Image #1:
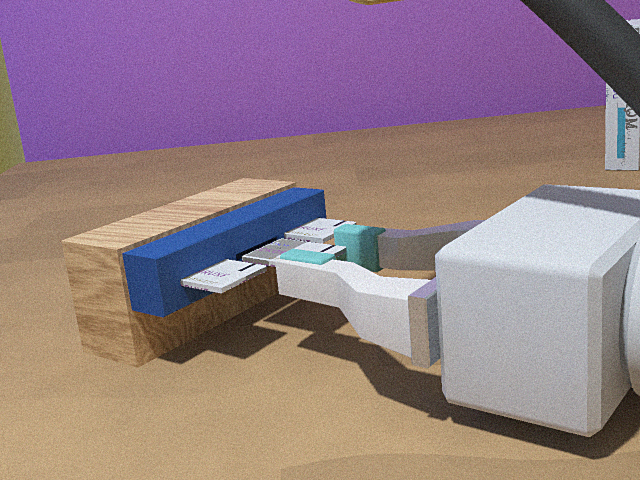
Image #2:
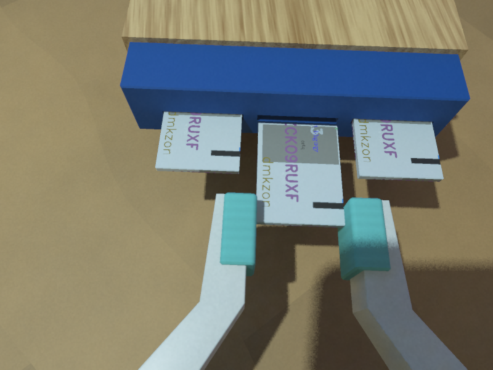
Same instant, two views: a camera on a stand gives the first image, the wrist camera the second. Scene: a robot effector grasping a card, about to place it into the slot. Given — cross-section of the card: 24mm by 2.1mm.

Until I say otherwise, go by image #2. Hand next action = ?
It's lined up and straight, so guide it straight in.
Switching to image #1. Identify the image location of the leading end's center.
(262, 249)
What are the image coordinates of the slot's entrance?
(257, 248)
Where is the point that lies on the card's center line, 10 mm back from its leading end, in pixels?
(281, 252)
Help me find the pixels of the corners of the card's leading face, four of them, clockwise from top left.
(241, 256), (281, 238), (281, 243), (242, 261)
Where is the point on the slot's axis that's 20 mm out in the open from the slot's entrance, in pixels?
(297, 254)
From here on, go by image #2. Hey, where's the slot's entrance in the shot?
(297, 119)
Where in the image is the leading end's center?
(297, 125)
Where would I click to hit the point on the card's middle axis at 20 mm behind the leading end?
(298, 184)
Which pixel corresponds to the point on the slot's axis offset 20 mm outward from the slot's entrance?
(298, 177)
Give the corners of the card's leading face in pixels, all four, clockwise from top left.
(258, 122), (337, 125), (335, 129), (258, 126)
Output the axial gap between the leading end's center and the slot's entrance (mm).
2.3 mm
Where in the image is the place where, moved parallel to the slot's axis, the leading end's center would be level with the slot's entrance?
(297, 119)
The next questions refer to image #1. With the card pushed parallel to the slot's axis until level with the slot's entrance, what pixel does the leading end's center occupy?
(257, 249)
